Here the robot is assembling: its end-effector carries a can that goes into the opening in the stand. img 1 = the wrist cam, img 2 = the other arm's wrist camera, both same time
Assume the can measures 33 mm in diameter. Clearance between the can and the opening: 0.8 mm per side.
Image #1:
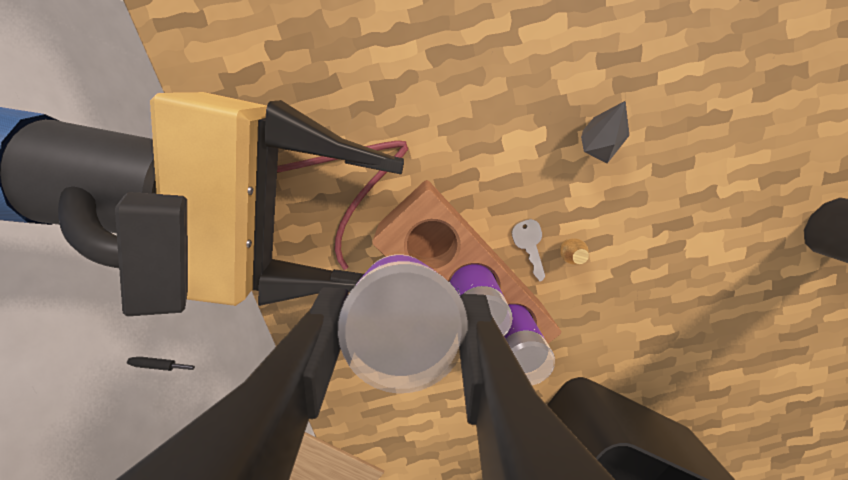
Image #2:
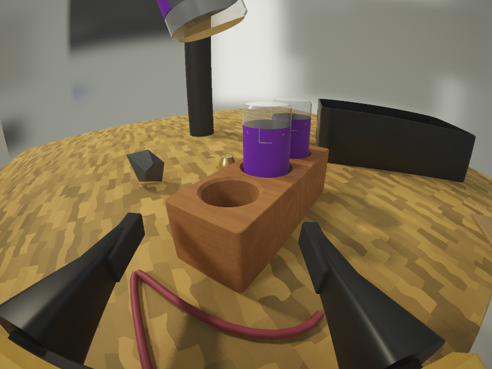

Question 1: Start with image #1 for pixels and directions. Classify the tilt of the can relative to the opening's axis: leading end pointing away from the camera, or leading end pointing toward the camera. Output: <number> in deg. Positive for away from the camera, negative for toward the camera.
+18.1

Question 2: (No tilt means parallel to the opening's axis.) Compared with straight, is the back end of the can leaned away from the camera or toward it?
Toward the camera

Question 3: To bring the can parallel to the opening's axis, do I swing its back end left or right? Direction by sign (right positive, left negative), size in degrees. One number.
-4.4

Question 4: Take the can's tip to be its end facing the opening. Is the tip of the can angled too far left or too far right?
Too far left

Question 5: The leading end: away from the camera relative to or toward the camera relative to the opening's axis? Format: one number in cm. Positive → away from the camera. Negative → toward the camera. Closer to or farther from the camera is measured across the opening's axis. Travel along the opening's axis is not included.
-0.86

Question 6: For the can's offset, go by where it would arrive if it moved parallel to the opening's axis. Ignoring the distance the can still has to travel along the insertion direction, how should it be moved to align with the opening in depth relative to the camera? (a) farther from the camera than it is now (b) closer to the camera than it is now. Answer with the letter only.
a
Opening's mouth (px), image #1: (432, 246)
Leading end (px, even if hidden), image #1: (398, 291)
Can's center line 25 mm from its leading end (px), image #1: (400, 300)
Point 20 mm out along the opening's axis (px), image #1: (433, 256)
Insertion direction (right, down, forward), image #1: [-0.04, -0.31, 0.95]
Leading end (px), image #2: (211, 28)
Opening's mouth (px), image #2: (230, 189)
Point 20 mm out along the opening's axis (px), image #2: (228, 157)
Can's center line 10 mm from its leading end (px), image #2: (203, 8)
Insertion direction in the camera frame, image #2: [0.02, 0.89, 0.45]
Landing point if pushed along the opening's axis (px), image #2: (220, 208)
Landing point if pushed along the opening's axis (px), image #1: (404, 234)

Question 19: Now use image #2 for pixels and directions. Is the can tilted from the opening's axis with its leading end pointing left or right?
Right
